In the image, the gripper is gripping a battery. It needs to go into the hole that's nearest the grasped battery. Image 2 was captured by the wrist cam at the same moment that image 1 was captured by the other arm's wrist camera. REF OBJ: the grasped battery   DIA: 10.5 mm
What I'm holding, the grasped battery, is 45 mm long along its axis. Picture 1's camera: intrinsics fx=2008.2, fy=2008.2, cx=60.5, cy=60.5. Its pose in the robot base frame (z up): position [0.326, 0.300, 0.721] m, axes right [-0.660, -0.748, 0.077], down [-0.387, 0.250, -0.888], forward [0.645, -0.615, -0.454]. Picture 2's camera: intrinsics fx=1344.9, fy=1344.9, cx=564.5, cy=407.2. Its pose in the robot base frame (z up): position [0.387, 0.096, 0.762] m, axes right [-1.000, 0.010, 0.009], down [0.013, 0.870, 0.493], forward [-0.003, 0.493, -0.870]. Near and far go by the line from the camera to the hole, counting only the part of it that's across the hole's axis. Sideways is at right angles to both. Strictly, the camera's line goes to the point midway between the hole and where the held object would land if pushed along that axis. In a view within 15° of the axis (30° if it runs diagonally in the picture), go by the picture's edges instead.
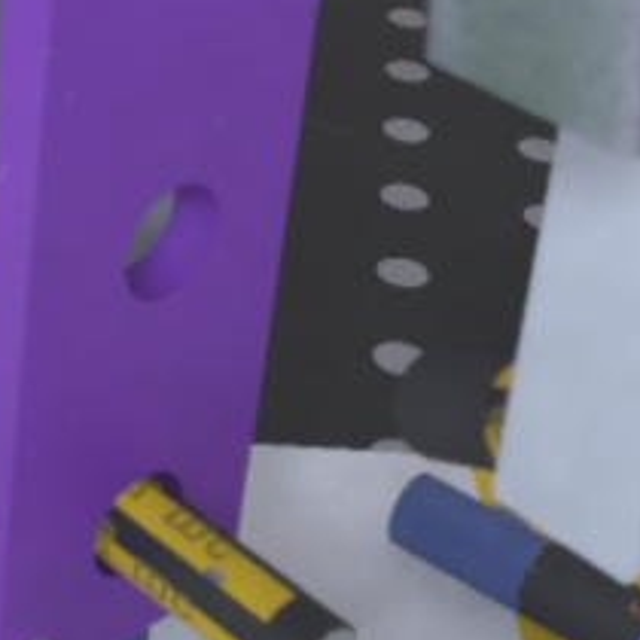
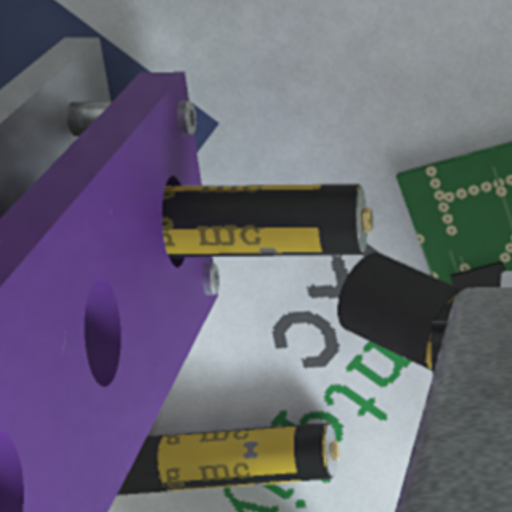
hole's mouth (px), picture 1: (173, 243)
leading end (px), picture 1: (437, 404)
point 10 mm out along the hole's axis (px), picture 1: (243, 288)
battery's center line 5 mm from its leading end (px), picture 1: (471, 409)
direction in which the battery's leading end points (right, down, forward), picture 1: [-0.45, 0.06, 0.89]
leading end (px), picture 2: (361, 290)
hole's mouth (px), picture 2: (103, 332)
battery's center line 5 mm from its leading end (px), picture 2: (393, 305)
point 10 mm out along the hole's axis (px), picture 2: (184, 331)
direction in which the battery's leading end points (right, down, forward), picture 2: [-0.86, -0.40, 0.33]
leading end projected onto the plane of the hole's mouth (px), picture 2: (103, 293)
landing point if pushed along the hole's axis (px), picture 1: (198, 252)
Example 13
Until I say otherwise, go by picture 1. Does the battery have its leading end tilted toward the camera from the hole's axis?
no
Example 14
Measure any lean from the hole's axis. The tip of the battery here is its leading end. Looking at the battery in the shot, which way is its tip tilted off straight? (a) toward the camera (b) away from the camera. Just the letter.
b
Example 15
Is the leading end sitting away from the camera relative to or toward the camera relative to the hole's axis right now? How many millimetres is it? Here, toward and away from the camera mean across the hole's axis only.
away, 4.8 mm
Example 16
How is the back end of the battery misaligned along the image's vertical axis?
Tilted up
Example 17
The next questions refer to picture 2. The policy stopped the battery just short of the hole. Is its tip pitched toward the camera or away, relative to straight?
Its tip is pitched away from the camera.
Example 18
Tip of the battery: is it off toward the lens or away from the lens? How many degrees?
Away from the lens, 23°
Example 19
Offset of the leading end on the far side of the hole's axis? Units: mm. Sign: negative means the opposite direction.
0.6
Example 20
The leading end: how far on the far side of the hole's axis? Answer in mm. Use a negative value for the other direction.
0.6
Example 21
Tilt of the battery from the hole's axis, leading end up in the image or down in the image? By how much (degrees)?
up, 23°
